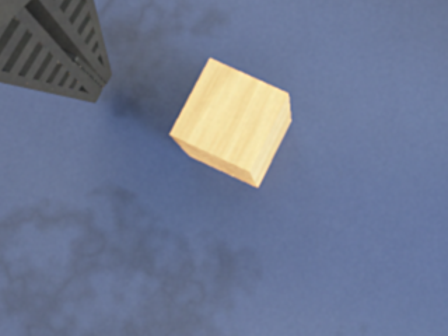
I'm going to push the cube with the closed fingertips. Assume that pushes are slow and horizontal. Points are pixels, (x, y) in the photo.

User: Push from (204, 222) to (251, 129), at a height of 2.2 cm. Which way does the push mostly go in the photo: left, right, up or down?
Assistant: up

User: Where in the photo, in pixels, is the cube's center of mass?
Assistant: (235, 126)

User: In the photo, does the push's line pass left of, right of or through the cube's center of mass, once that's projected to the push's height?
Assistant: Right of it

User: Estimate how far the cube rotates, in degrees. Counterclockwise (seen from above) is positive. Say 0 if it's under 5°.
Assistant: 26
